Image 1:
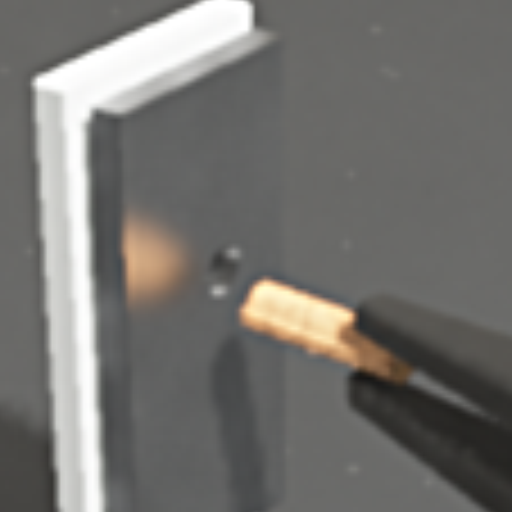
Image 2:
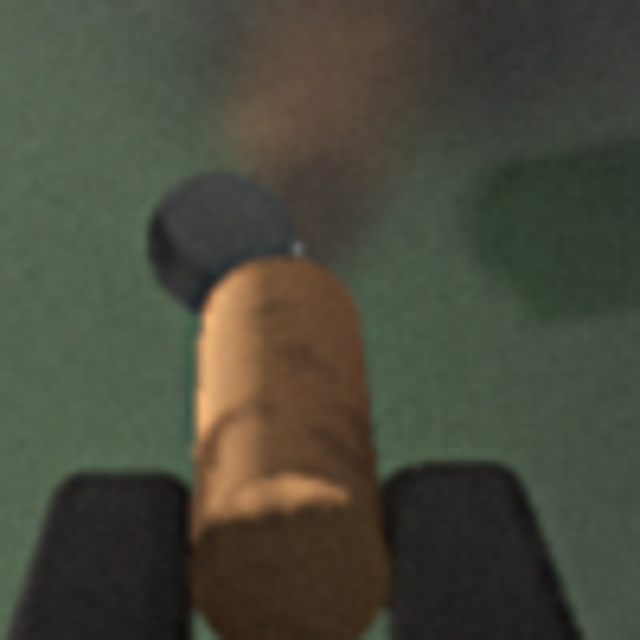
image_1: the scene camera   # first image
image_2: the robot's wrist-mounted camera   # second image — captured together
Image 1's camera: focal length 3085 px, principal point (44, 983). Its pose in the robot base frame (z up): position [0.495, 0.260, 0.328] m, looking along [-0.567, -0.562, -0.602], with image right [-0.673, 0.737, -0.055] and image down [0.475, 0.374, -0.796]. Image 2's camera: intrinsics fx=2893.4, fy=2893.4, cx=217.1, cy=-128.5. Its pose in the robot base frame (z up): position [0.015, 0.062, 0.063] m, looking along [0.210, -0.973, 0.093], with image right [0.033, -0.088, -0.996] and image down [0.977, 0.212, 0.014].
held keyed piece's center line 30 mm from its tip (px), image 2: (288, 540)
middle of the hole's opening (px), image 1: (223, 269)
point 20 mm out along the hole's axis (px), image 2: (189, 375)
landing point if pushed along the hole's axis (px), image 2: (294, 270)
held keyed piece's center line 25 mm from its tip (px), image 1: (368, 345)
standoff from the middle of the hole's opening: 10 mm
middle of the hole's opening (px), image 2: (222, 245)
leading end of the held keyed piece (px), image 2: (282, 334)
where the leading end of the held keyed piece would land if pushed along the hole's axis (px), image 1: (218, 292)
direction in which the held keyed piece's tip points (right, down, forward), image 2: [0.01, -0.15, 0.99]
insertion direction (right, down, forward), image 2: [0.09, -0.21, 0.97]
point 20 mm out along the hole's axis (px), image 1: (305, 295)

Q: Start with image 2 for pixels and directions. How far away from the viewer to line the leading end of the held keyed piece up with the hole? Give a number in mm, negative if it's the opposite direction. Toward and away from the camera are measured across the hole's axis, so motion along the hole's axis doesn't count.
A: -1

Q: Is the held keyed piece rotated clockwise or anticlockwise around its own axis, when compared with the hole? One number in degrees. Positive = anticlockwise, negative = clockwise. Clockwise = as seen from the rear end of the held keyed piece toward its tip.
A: 0

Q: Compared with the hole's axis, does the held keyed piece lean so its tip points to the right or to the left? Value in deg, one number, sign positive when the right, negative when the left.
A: -3

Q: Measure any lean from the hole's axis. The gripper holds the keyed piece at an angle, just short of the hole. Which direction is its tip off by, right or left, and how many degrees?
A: Left, 3 degrees
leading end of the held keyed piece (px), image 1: (259, 305)

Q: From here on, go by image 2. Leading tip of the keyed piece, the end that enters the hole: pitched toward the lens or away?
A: Away

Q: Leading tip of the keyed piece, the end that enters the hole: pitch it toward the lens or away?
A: Toward the lens

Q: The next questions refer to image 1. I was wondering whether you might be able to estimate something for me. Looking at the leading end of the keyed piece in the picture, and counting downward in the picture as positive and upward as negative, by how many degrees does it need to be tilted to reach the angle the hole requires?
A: +2°

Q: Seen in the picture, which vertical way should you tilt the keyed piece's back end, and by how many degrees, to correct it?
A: Up, 2°
